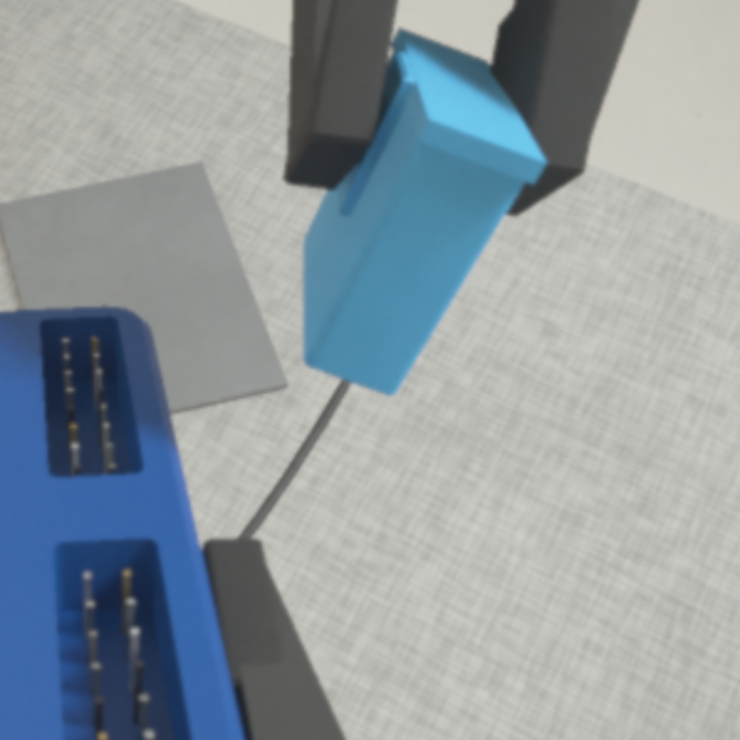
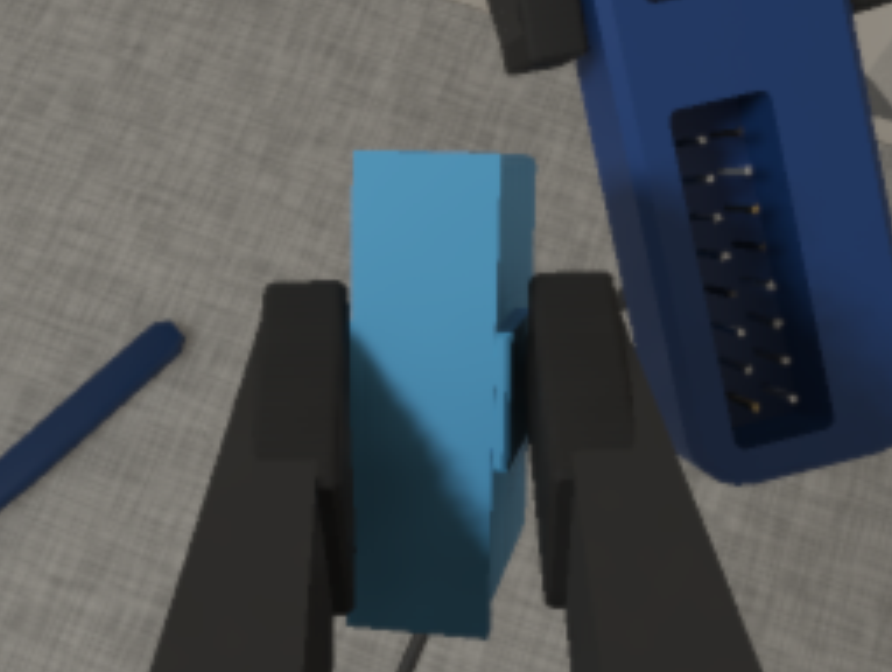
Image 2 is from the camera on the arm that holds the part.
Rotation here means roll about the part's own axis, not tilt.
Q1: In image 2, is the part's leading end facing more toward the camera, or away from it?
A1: Away
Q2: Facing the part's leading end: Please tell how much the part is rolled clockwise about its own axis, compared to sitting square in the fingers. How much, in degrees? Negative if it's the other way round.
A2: -3
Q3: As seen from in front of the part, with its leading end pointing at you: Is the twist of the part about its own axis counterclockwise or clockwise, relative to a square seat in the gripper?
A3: Counterclockwise
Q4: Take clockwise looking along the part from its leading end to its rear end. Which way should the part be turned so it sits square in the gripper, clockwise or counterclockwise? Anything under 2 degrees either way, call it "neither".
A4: Clockwise
